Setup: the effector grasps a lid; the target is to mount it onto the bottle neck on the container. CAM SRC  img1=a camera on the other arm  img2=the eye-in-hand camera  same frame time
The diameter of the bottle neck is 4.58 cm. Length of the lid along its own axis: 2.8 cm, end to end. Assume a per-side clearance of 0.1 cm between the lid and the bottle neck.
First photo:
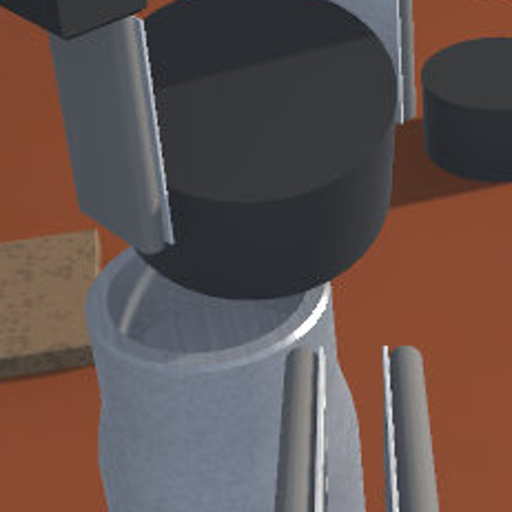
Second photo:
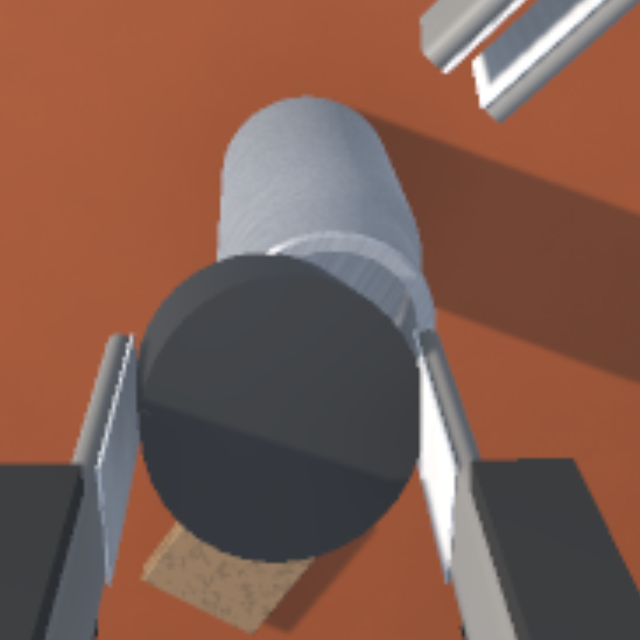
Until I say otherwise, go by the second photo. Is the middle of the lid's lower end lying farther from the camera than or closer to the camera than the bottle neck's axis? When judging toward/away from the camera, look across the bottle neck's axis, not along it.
farther
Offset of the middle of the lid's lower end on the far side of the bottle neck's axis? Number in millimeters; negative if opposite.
2
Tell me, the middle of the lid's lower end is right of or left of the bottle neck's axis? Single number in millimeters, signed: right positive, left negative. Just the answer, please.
-16
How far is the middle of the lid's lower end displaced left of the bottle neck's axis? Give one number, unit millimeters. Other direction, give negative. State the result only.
16
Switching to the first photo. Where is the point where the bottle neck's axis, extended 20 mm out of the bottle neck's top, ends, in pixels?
(194, 197)
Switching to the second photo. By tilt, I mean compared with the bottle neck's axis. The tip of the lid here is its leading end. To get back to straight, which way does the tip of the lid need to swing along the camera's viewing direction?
Toward the camera
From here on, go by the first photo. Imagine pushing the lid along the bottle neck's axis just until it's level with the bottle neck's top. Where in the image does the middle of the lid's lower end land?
(260, 243)
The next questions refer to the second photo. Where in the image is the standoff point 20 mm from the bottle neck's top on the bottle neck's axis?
(339, 379)
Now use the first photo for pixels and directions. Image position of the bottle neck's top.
(207, 287)
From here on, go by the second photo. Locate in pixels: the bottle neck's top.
(331, 329)
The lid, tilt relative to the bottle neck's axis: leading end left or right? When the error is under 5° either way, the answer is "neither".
left
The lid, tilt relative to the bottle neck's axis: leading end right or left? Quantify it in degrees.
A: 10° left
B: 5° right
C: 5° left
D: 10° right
A
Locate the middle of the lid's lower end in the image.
(260, 376)
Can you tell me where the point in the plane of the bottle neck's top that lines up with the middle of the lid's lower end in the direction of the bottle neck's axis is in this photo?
(259, 344)
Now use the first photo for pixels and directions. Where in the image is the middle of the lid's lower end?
(253, 187)
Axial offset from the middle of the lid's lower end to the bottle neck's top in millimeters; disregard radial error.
13 mm
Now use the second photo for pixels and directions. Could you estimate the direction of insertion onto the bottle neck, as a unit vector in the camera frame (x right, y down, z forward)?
[0.00, -0.33, 0.94]
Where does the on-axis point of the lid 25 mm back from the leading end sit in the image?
(282, 414)
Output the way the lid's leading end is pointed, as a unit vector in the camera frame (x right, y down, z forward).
[-0.14, -0.05, 0.99]
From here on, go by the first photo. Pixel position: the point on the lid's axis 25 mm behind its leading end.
(249, 97)
